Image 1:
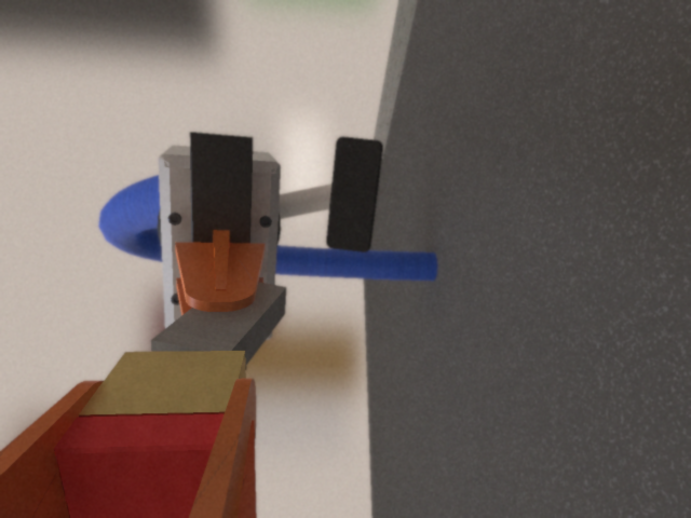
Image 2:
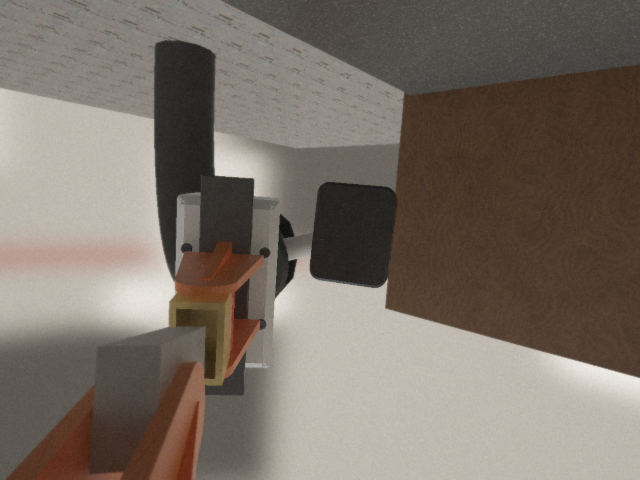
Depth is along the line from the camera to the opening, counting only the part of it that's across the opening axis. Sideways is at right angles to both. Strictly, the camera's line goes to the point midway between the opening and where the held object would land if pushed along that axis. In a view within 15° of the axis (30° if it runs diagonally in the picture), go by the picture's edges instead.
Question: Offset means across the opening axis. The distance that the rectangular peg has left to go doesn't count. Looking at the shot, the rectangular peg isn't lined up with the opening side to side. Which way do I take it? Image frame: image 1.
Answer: Right
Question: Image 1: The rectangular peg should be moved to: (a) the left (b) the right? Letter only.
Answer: b
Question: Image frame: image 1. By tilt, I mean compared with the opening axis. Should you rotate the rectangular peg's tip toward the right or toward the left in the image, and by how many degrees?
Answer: Toward the right, 15.1°
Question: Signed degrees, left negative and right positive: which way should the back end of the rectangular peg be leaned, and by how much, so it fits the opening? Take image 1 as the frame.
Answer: -15.1°
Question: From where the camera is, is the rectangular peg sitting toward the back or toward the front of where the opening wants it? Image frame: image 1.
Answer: back
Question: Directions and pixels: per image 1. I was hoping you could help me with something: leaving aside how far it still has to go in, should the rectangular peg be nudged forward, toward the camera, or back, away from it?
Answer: forward
